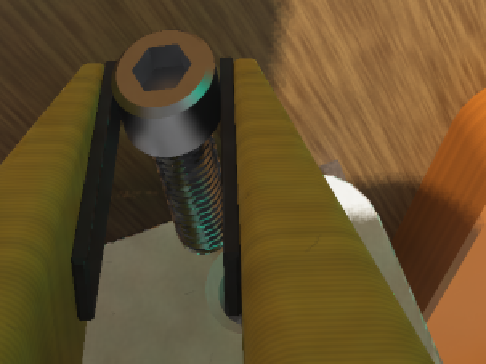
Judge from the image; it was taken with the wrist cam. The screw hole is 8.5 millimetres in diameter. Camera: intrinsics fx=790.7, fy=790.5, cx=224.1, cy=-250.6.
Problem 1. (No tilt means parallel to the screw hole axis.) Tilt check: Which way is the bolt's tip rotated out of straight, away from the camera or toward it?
The tip is rotated 4° toward the camera.

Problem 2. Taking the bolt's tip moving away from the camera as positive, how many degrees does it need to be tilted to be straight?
4°

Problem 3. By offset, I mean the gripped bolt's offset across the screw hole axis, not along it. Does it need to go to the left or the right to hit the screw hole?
right

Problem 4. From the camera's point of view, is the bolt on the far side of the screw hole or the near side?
The far side

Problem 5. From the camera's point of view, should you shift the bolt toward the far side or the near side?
The near side
